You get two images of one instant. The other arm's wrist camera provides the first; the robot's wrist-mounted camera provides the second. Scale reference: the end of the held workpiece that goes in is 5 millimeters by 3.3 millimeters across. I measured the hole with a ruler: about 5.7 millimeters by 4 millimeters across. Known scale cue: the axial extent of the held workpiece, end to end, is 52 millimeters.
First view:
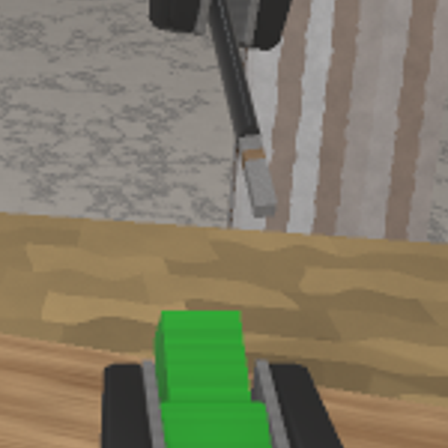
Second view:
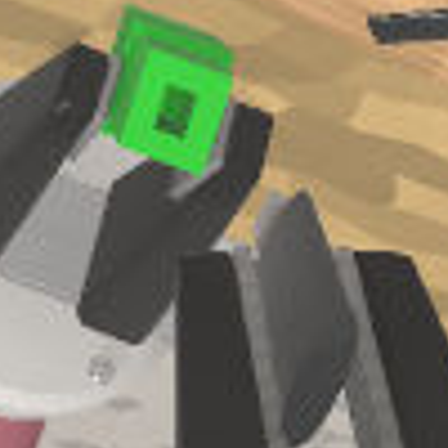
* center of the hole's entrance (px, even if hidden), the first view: (195, 326)
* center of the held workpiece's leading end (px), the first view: (265, 211)
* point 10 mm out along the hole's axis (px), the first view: (188, 260)
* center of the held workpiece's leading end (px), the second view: (275, 215)
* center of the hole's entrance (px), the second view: (176, 111)
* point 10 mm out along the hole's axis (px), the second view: (184, 127)
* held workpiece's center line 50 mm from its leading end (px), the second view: (316, 372)
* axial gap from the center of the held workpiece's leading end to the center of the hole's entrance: 15.8 mm
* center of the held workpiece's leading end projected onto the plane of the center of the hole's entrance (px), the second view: (254, 182)
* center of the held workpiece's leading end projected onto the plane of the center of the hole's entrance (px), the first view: (281, 314)
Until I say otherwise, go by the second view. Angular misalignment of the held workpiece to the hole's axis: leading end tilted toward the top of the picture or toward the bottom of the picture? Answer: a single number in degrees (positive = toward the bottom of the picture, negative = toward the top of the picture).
0
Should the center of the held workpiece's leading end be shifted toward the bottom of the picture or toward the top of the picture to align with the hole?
up
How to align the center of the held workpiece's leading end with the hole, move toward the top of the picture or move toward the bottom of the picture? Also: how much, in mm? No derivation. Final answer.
up, 8.6 mm
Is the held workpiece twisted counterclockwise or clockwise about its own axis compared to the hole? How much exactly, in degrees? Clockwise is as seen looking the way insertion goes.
clockwise, 7°
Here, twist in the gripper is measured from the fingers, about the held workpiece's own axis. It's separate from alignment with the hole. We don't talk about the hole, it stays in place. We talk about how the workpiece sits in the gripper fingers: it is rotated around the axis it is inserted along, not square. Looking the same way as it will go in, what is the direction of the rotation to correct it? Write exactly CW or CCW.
CCW
